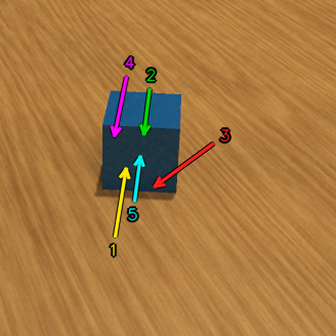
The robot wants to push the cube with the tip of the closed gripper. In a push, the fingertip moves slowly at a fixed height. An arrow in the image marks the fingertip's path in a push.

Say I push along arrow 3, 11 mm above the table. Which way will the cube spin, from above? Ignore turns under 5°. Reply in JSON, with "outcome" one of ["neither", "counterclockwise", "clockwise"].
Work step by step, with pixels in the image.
The push goes from [212, 143] to [155, 186].
In the image, it goes mostly left.
The center of mass is at [142, 140]. Projected to the push's height, it's at [142, 148].
The push's line passes below the center of mass.
Pushing left, below the center of mass, turns it clockwise.
Answer: {"outcome": "clockwise"}
